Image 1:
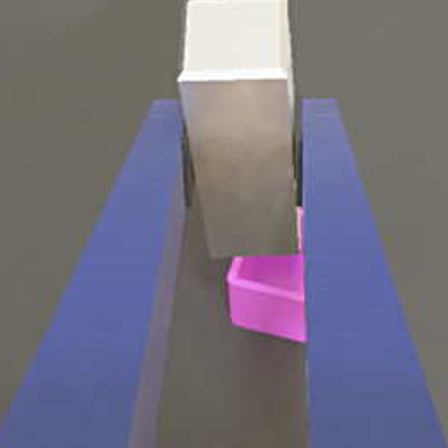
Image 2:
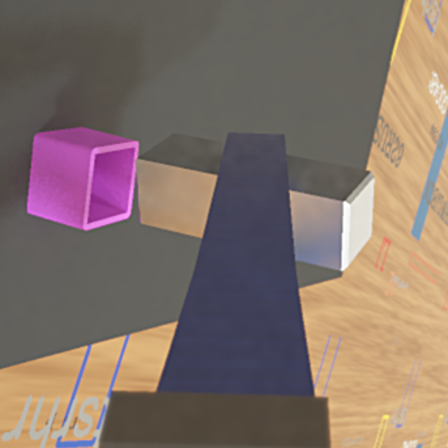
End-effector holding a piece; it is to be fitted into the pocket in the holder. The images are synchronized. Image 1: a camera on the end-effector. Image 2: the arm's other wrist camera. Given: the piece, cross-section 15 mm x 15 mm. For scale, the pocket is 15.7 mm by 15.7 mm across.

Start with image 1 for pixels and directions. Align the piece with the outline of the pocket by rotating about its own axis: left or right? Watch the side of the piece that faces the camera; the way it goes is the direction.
left
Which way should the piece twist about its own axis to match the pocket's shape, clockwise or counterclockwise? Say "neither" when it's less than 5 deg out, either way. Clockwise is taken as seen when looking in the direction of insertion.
clockwise
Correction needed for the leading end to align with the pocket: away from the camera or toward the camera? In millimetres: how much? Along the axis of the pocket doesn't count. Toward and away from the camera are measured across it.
away, 1.4 mm
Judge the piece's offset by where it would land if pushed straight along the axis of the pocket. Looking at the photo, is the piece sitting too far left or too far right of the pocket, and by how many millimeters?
Too far left, 5.8 mm
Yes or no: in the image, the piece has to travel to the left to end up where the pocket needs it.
No
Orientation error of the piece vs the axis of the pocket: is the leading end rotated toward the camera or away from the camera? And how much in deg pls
toward, 1.3 deg
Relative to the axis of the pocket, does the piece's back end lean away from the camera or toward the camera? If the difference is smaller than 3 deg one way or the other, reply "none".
none
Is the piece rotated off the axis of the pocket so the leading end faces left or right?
right
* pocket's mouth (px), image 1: [290, 251]
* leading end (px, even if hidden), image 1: [256, 221]
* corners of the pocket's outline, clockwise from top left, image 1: [260, 206], [343, 225], [321, 298], [235, 278]
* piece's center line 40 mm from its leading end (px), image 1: [237, 67]
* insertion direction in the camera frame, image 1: [0.00, 0.58, 0.81]
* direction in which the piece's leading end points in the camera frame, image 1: [0.04, 0.60, 0.80]
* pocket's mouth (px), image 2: [111, 184]
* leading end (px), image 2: [154, 176]
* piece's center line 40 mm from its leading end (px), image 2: [326, 213]
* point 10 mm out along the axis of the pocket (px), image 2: [149, 195]
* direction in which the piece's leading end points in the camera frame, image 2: [-0.91, -0.20, 0.36]
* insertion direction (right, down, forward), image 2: [-0.90, -0.24, 0.36]
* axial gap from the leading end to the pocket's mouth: 12.3 mm
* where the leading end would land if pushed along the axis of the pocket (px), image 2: [106, 163]
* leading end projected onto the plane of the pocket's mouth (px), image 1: [257, 259]
